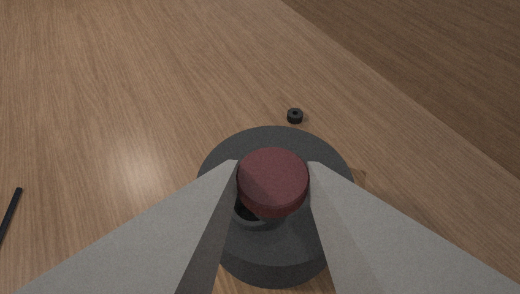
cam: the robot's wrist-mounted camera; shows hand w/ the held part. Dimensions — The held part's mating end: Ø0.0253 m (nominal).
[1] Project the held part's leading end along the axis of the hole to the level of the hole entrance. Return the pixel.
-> (270, 218)

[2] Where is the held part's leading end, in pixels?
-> (271, 204)

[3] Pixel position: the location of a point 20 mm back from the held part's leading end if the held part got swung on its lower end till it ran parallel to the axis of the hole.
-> (272, 185)

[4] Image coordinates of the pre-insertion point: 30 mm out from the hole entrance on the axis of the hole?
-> (252, 176)

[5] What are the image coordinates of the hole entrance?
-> (253, 202)

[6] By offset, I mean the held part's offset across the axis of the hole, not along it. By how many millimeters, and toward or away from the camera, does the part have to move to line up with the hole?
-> 11 mm away from the camera.

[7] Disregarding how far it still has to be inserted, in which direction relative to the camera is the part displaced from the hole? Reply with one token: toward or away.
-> toward

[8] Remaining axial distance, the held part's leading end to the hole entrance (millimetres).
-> 18 mm
